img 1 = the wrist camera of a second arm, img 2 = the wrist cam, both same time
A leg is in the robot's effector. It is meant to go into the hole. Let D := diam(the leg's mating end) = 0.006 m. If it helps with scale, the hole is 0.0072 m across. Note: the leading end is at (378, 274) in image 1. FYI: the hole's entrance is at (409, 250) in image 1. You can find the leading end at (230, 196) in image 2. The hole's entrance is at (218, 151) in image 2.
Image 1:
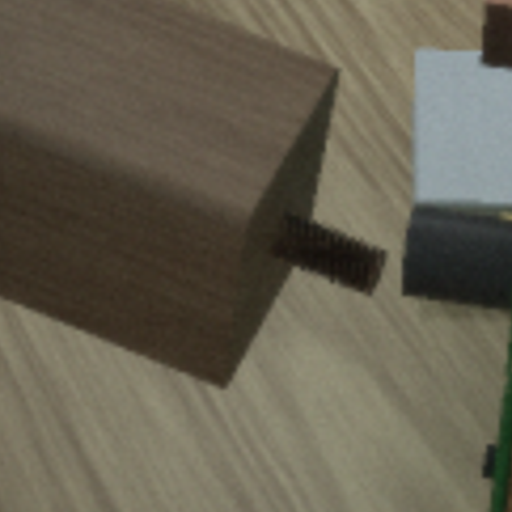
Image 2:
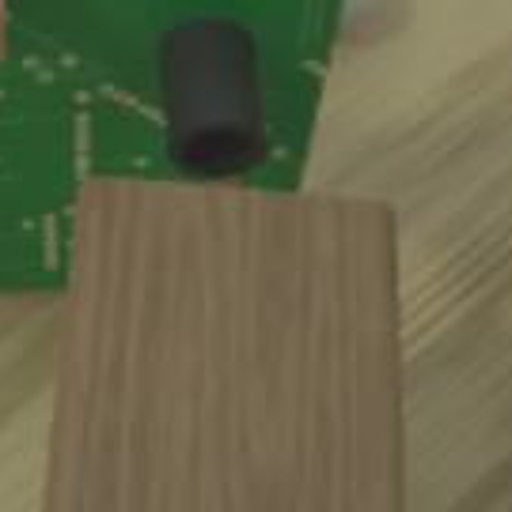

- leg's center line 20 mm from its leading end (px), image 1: (217, 208)
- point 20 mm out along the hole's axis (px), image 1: (237, 225)
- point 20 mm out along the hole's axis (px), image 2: (237, 329)
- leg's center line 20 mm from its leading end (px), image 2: (224, 353)
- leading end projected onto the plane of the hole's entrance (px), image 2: (226, 168)
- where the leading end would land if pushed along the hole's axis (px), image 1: (407, 278)

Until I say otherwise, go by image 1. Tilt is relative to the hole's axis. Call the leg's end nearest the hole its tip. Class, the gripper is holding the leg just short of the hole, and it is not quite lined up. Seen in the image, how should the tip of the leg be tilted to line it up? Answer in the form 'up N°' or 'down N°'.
up 13.4°

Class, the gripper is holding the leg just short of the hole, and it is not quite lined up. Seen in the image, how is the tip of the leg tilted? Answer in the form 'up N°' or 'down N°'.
down 13.4°

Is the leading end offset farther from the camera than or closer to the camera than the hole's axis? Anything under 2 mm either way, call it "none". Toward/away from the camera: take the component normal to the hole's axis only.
none

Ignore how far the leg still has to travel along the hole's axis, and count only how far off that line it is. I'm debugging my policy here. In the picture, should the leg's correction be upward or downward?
Upward

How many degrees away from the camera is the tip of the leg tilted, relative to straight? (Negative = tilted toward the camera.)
2.1°

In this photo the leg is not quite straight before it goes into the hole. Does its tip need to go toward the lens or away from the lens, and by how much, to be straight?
Toward the lens, 2.1°

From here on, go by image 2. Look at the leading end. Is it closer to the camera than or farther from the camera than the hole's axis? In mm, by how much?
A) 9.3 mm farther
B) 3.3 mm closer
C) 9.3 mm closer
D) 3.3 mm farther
D

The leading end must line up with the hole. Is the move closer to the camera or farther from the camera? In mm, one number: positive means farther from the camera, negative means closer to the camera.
-3.3
